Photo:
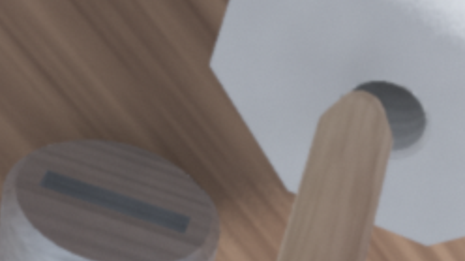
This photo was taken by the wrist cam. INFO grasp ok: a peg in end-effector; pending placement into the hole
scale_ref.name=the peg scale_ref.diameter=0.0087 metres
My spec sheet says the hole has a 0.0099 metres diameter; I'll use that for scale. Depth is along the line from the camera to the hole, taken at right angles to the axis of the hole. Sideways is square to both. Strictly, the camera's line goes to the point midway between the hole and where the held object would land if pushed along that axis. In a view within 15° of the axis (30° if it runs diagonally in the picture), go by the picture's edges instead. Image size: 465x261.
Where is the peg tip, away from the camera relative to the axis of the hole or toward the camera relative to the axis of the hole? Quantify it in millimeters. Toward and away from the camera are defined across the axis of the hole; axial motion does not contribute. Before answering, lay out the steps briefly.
Tip at x=361, y=110, hole at x=384, y=119
Gap along the axis ≈ 3.1 mm
Pushed straight in, it lands at x=365, y=95
Its miss has a component of 17.0 px toward the camera
Scale that way ≈ 6.95 px/mm
Offset = 17.0 / 6.95 = 2.4 mm
So: Toward, 2.4 mm
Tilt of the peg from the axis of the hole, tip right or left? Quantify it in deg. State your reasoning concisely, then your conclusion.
Tip at x=361, y=110
20 mm back along its center line: x=334, y=214
If it were straight, that would be at x=330, y=215
The difference has a component of 2.9 px right
At about 9.64 px/mm, that's 2.9 / 9.64 = 0.3 mm
Its rear end leans asin(0.3 / 20) = 1° that way, so its tip points left
So: Left, 1°
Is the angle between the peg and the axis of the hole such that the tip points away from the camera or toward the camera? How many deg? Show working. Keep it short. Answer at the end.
Tip at x=361, y=110
20 mm back along its center line: x=334, y=214
If it were straight, that would be at x=330, y=215
The difference has a component of 1.8 px toward the camera
At about 7.18 px/mm, that's 1.8 / 7.18 = 0.3 mm
Its rear end leans asin(0.3 / 20) = 1° that way, so its tip points away from the camera
So: Away, 1°
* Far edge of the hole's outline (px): x=375, y=151
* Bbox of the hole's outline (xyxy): [342, 83, 425, 154]
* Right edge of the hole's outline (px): x=424, y=133
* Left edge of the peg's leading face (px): x=338, y=103
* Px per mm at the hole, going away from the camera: 6.9
